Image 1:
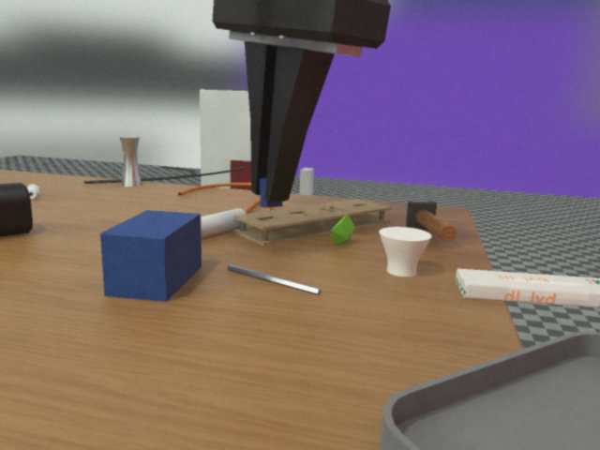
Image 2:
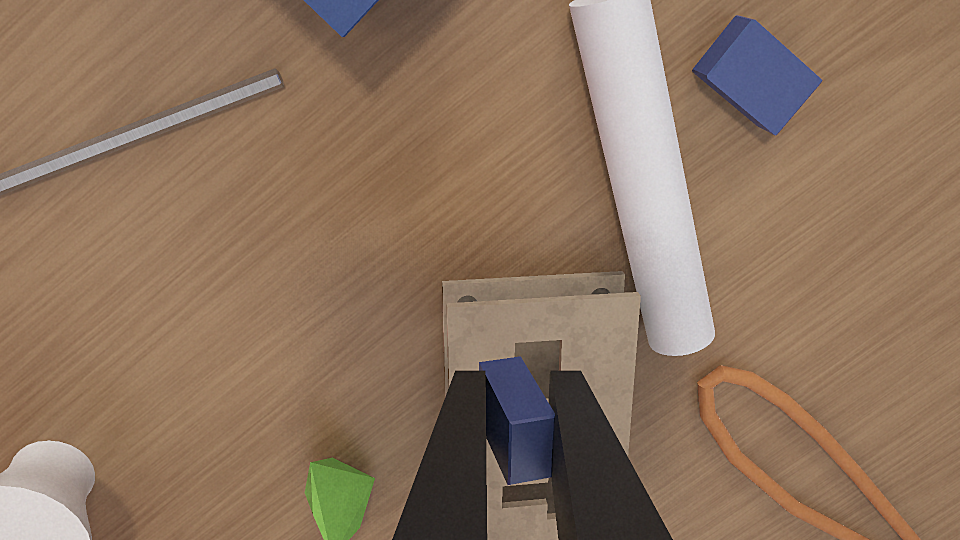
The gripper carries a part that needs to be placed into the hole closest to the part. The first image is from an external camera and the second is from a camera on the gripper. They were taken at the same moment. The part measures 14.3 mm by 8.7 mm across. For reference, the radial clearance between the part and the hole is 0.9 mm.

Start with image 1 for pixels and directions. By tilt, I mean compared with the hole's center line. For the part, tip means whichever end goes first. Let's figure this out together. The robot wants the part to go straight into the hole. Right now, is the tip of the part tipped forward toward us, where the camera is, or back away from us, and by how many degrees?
Forward toward us, 8.0 degrees.
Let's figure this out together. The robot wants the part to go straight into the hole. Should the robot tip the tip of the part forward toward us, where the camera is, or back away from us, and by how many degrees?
Back away from us, 8.0 degrees.
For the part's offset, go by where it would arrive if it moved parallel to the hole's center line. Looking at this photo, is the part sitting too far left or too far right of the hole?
It's sitting too far right.
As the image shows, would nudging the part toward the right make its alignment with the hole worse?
Yes
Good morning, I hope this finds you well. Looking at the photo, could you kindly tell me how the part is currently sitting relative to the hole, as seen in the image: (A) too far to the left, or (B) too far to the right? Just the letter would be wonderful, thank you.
B
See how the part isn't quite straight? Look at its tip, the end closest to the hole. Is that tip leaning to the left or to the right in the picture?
Right
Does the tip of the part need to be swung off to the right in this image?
No.
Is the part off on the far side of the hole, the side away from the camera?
No
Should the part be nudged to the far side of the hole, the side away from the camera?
Yes
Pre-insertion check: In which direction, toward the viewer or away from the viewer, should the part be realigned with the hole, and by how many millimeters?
Away from the viewer, 11 mm
